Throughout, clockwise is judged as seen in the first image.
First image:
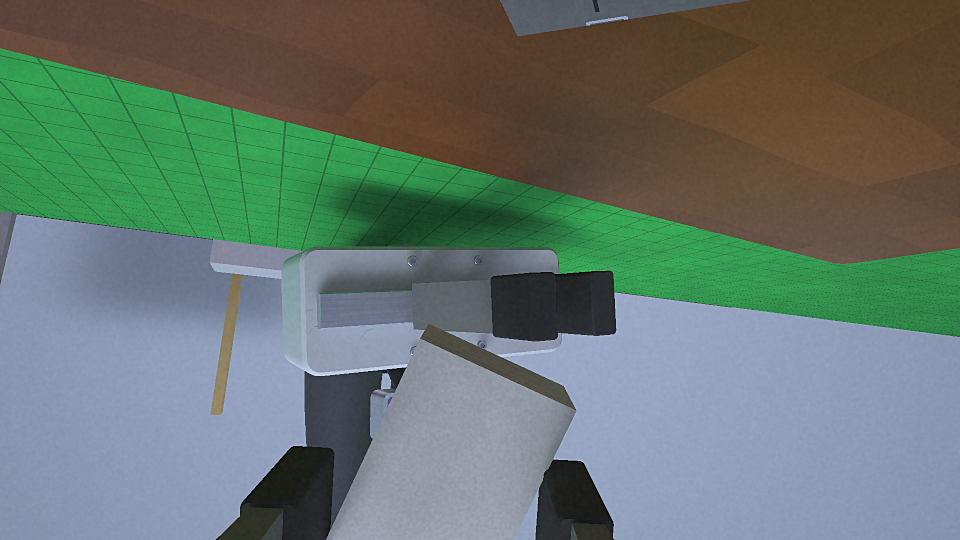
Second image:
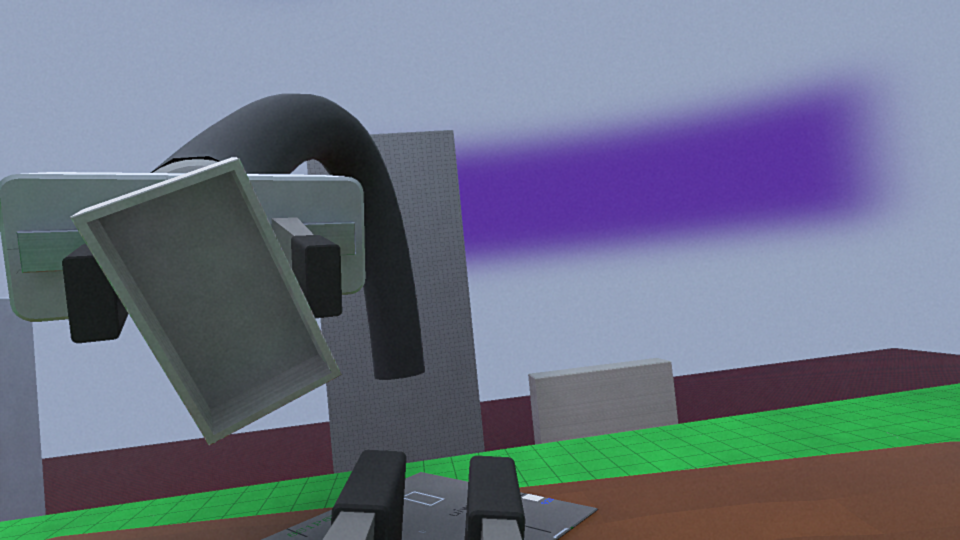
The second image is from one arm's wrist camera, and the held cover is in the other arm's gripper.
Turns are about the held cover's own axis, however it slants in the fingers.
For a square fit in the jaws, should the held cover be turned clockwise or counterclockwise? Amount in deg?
21 deg counterclockwise

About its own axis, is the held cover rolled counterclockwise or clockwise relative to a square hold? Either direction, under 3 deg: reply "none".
clockwise

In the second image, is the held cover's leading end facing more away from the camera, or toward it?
toward
